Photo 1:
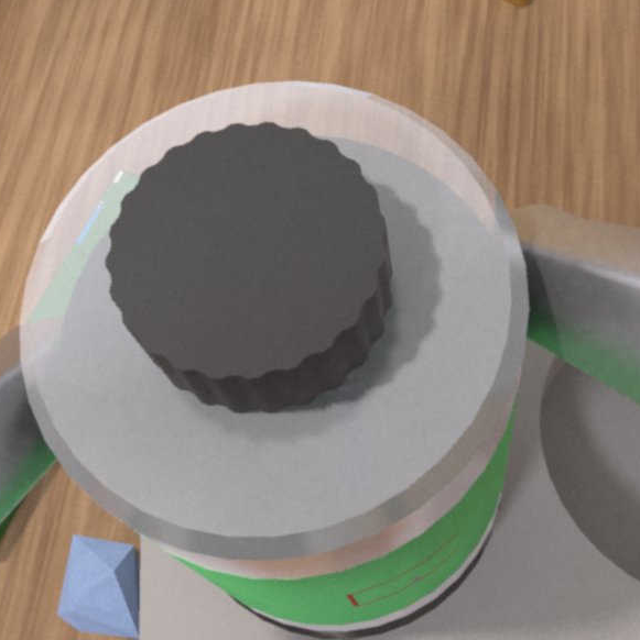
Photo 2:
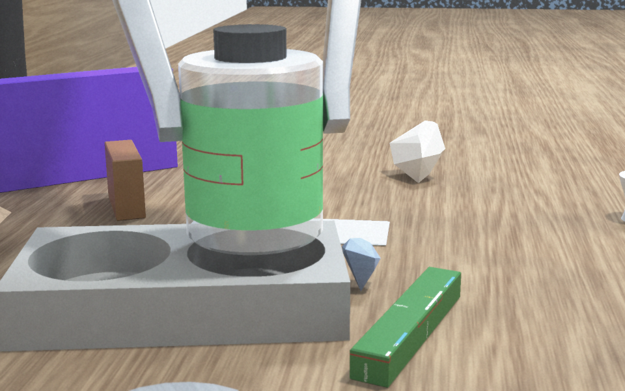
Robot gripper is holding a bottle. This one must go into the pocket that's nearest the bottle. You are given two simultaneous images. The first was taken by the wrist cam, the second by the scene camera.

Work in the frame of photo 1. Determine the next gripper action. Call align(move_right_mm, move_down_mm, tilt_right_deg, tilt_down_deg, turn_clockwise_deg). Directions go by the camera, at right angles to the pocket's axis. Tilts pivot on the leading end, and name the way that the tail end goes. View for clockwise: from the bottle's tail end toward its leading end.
align(-0.4, -0.2, 0, 0, 0)
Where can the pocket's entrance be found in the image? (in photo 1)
[337, 464]
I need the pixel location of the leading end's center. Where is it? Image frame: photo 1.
[334, 454]
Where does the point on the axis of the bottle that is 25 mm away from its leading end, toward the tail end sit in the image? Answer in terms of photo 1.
[317, 415]
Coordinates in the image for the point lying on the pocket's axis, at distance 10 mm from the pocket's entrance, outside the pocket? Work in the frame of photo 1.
[331, 451]
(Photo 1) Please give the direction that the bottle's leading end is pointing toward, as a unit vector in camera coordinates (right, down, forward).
[0.15, 0.45, 0.88]
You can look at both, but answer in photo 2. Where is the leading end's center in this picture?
[255, 232]
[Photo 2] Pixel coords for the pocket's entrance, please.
[256, 250]
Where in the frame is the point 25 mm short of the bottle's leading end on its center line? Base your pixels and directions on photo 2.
[253, 177]
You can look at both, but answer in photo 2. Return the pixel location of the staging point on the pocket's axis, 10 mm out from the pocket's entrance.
[255, 228]
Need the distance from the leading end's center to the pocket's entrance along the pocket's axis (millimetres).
8.5
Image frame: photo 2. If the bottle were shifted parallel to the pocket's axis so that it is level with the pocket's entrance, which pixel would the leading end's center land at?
[255, 250]
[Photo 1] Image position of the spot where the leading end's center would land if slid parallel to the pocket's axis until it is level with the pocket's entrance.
[339, 466]
